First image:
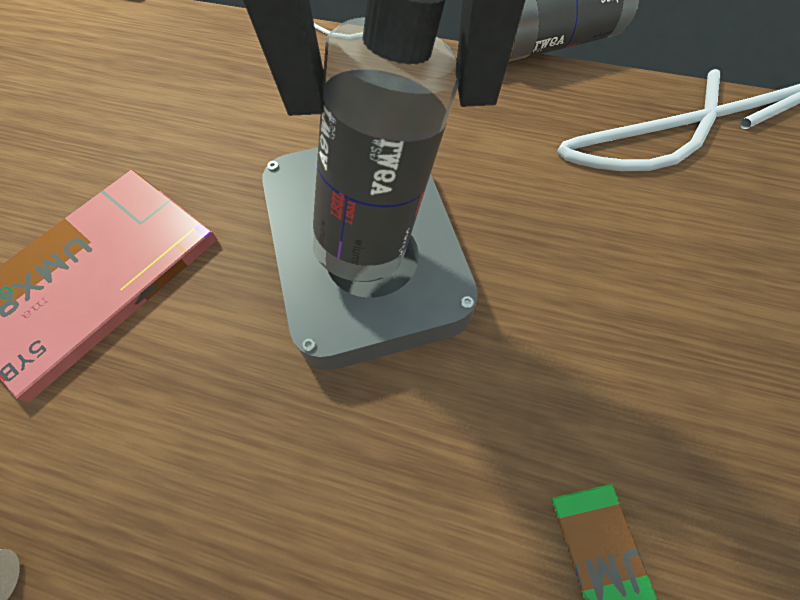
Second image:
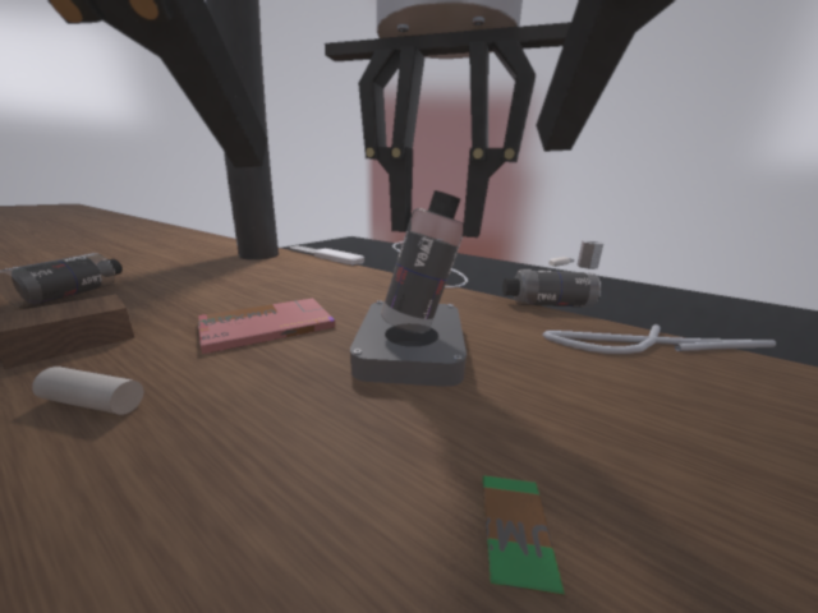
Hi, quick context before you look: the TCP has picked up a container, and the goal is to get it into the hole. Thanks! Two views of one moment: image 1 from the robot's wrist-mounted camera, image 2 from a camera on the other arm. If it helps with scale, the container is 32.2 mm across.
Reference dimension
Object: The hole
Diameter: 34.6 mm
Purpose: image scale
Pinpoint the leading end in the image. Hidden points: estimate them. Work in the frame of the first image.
[358, 249]

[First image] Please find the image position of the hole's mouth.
[372, 255]

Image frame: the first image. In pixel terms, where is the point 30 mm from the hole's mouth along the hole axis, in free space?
[364, 204]

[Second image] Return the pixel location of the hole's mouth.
[411, 334]

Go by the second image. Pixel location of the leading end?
[404, 323]

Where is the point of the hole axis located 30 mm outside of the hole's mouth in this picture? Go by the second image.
[413, 289]

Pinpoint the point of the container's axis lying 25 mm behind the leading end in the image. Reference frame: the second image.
[417, 286]

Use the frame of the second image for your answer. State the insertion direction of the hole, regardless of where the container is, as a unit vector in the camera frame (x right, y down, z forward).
[-0.03, 0.93, 0.35]

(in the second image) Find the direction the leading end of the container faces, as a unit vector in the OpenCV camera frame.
[-0.31, 0.92, 0.25]

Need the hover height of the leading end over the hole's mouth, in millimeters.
7.5

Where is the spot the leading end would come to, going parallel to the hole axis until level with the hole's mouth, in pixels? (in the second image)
[404, 334]

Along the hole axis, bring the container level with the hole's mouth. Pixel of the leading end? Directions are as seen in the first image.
[360, 260]

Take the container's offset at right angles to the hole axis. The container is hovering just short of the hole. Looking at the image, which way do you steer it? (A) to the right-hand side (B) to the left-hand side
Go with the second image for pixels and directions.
A

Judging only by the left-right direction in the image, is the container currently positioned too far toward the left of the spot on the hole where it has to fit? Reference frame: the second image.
Yes

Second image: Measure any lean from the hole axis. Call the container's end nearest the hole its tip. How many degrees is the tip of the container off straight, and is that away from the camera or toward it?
6°, toward the camera

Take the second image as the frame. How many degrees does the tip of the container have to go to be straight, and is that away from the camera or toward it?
6°, away from the camera

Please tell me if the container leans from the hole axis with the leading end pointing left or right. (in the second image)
left

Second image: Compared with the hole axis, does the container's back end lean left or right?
right
